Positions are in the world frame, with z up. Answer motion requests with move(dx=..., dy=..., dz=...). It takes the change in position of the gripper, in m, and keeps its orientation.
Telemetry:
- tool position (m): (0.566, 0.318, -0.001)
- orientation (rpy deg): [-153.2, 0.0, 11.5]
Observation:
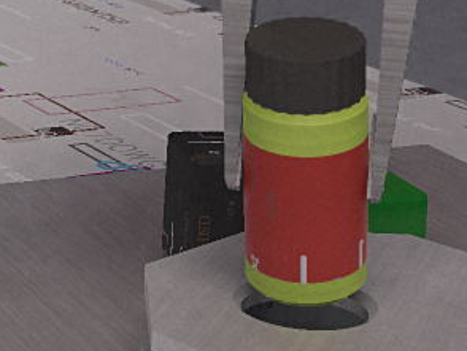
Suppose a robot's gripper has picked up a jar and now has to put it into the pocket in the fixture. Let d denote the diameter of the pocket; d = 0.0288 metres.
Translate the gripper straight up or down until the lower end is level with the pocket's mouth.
move(dx=0.000, dy=0.000, dz=-0.003)
